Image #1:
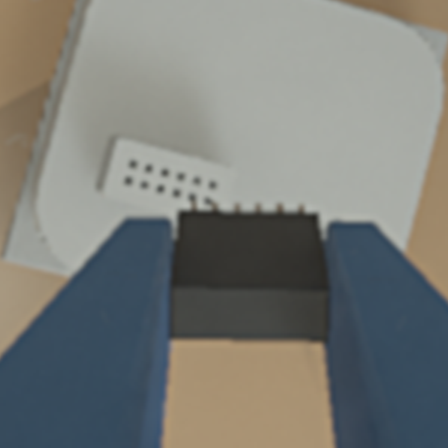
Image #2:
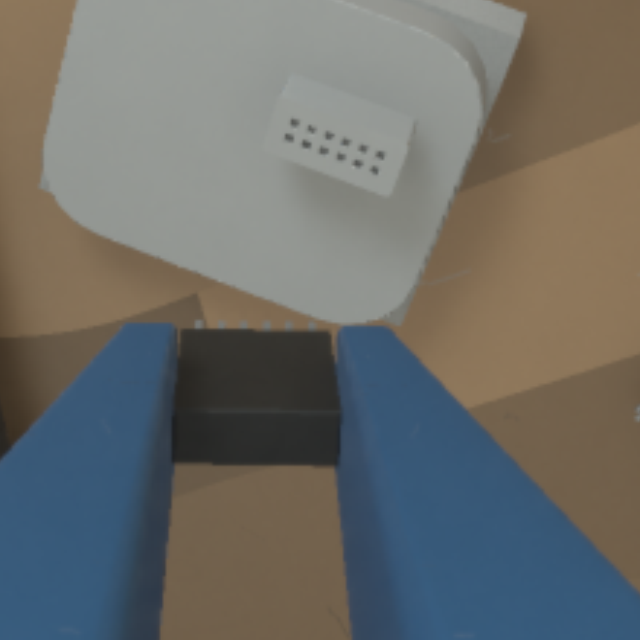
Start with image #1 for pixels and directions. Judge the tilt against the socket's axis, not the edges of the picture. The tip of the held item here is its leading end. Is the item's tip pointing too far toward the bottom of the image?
No
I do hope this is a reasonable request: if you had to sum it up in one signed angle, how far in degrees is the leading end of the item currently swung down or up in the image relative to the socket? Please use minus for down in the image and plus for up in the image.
+14°
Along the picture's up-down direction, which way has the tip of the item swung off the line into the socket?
Upward
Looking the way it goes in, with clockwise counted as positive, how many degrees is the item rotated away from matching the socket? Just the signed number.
-16
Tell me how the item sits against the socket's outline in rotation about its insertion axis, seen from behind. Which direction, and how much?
Counterclockwise, 16 degrees
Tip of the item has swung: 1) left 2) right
2
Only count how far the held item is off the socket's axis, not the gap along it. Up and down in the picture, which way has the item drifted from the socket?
Up
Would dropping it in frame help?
Yes
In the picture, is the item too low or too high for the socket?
It's too high in the picture.
